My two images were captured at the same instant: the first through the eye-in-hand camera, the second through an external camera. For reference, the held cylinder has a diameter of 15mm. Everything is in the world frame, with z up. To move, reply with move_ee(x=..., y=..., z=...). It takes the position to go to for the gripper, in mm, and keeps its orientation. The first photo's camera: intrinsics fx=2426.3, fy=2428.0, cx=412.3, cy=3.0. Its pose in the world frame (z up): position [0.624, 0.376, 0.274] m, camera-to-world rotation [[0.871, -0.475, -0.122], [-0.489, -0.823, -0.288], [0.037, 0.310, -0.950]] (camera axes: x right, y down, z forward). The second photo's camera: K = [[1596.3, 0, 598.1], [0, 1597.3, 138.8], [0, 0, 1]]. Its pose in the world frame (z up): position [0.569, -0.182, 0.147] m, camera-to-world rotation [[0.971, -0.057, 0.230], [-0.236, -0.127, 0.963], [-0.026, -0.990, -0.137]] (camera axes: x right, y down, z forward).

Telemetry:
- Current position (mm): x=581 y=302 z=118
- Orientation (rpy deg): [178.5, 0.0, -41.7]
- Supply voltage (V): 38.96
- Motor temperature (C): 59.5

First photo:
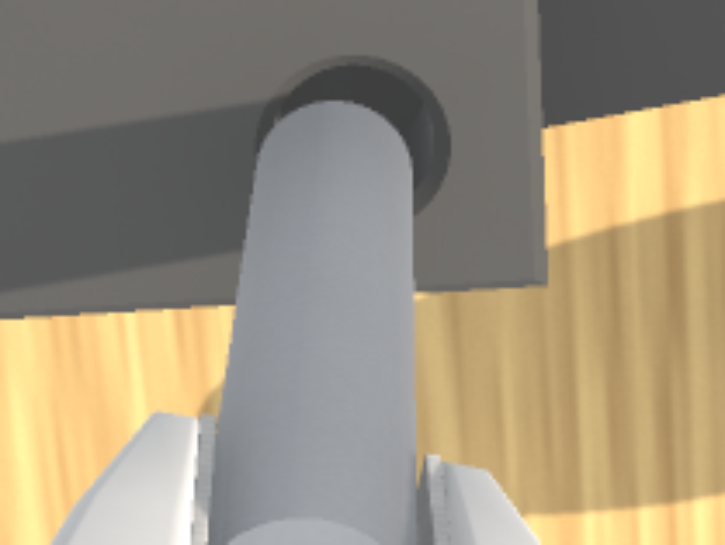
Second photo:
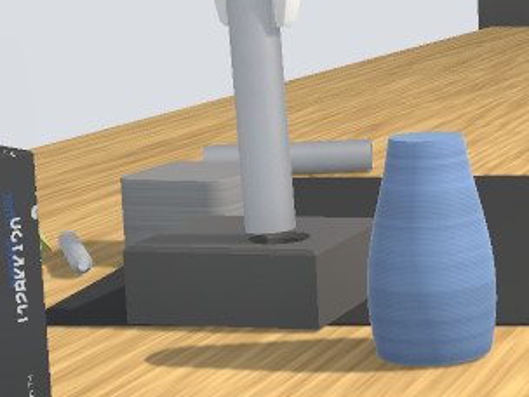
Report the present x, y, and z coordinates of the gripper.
x=581 y=302 z=118
